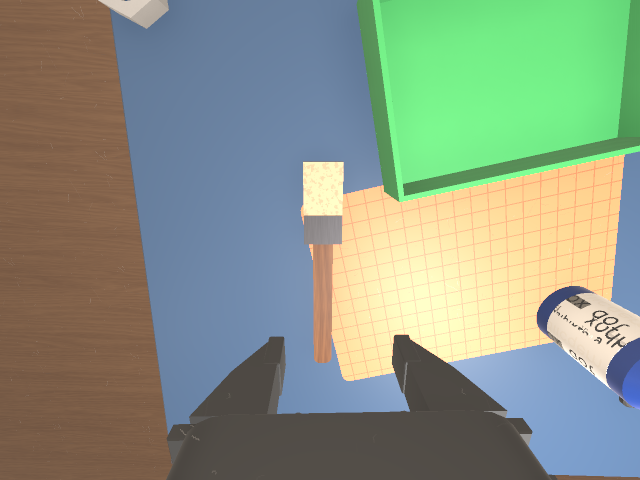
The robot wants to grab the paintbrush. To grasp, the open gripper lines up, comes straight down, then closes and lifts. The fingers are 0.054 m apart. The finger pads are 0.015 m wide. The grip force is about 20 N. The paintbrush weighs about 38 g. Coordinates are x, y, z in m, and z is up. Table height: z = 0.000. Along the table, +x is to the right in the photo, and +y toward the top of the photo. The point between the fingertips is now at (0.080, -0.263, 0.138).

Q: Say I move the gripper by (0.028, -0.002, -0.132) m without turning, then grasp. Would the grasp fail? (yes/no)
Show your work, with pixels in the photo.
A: Open fingertips: (329, 257) and (386, 256)
Their height above the table: 0.006 m
Way in: a finger hits the paintbrush at (322, 250).
Answer: yes
